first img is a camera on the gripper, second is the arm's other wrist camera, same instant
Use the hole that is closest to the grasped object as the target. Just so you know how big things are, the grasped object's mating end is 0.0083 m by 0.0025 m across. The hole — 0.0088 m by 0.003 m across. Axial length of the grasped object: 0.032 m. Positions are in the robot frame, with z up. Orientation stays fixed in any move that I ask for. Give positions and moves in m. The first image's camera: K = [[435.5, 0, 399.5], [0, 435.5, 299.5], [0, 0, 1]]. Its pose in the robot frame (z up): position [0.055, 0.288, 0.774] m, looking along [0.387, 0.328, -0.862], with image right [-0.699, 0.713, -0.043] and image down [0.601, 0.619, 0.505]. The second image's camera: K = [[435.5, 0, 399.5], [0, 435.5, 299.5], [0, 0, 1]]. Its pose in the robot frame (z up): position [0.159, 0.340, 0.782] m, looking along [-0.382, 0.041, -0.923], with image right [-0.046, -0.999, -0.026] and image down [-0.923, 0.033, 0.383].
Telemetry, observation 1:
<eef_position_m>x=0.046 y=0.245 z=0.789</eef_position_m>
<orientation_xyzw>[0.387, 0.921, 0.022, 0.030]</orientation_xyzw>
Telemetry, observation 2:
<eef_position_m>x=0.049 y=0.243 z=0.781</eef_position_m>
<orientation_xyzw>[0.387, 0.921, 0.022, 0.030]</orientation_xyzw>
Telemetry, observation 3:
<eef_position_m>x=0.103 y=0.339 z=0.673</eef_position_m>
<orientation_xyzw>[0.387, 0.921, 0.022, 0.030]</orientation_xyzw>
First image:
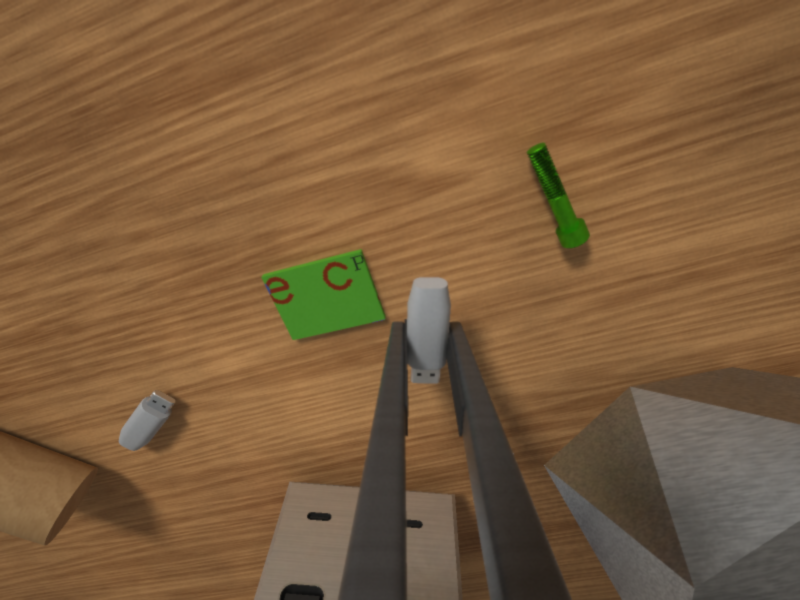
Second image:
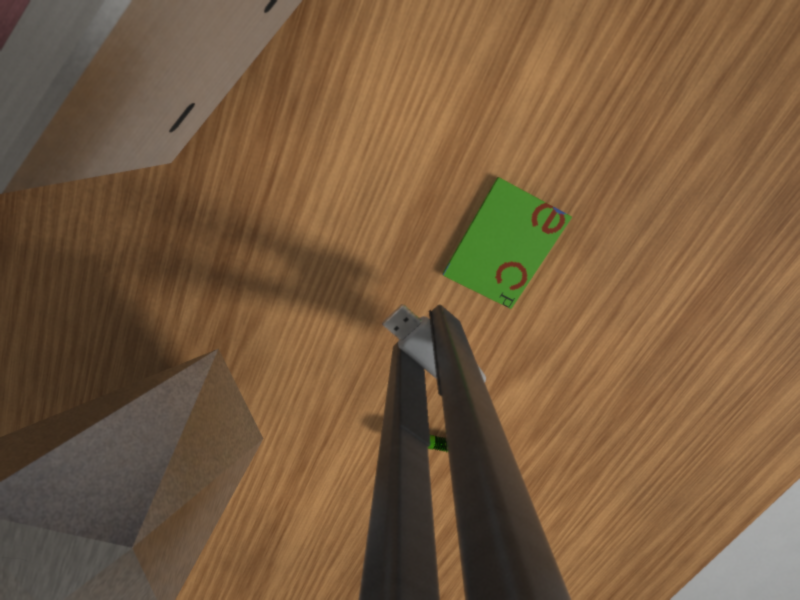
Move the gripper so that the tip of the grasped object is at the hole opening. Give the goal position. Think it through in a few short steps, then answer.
Now at x=0.103 y=0.339 z=0.673
Move by x=0.049 y=0.044 z=0.001
x: 0.103 + 0.049 = 0.152
y: 0.339 + 0.044 = 0.383
z: 0.673 + 0.001 = 0.674
So: x=0.152 y=0.383 z=0.674
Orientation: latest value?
[0.387, 0.921, 0.022, 0.030]
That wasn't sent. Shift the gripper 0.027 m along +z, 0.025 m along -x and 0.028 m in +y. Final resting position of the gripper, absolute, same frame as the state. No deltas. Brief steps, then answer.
Now at x=0.103 y=0.339 z=0.673
Move by x=-0.025 y=0.028 z=0.027
x: 0.103 - 0.025 = 0.078
y: 0.339 + 0.028 = 0.367
z: 0.673 + 0.027 = 0.700
So: x=0.078 y=0.367 z=0.700
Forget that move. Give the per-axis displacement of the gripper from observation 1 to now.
x=0.057 y=0.094 z=-0.116
